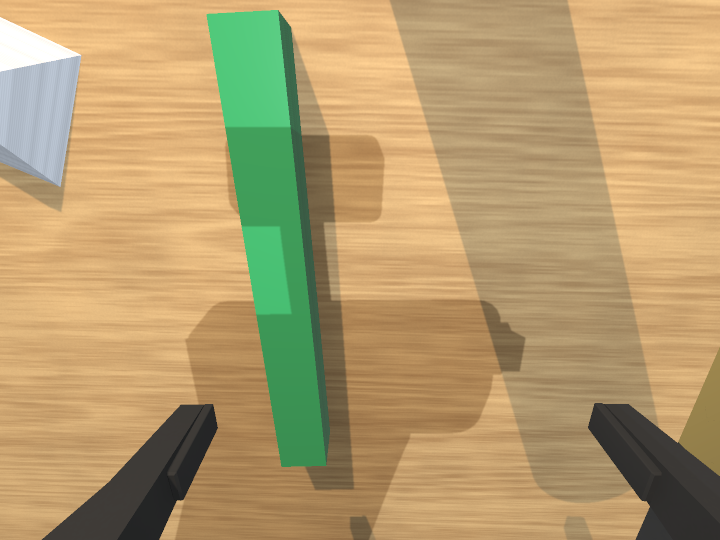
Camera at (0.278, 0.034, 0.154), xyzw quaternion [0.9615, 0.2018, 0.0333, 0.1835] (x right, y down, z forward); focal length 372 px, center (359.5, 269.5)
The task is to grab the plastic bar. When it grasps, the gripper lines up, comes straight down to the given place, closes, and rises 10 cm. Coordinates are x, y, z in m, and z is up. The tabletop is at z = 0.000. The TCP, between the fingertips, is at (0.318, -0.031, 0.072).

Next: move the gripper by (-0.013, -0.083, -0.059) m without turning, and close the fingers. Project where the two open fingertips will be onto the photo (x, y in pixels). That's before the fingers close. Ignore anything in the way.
(190, 440) and (398, 439)

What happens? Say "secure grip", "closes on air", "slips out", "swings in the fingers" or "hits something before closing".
secure grip
